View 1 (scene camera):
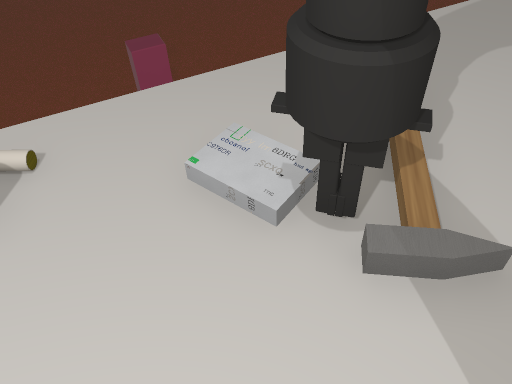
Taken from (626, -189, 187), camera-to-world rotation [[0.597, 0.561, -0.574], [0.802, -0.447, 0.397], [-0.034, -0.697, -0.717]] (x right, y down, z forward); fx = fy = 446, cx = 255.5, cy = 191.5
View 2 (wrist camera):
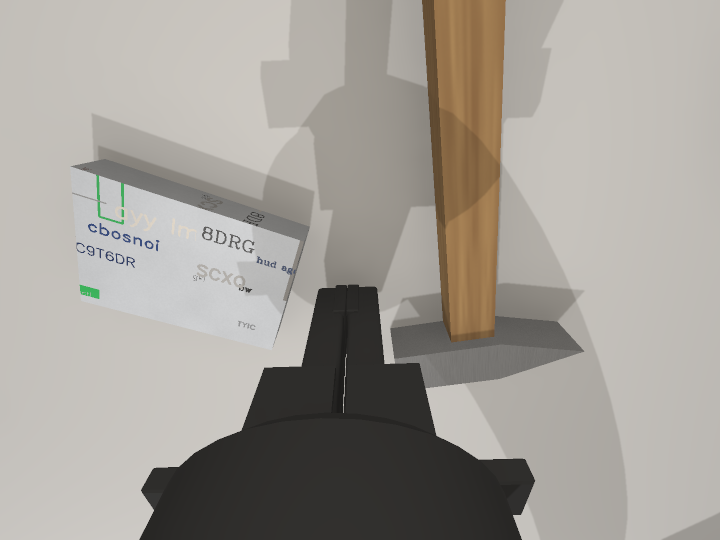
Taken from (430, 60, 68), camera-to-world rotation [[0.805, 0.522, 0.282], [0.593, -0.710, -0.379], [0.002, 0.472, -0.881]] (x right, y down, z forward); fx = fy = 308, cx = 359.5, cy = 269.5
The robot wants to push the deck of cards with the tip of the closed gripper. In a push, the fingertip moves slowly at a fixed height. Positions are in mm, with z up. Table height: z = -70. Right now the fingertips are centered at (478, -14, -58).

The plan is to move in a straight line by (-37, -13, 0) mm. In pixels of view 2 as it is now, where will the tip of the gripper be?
(270, 286)

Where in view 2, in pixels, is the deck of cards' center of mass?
(196, 263)

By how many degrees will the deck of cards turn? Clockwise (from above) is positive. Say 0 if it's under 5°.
0
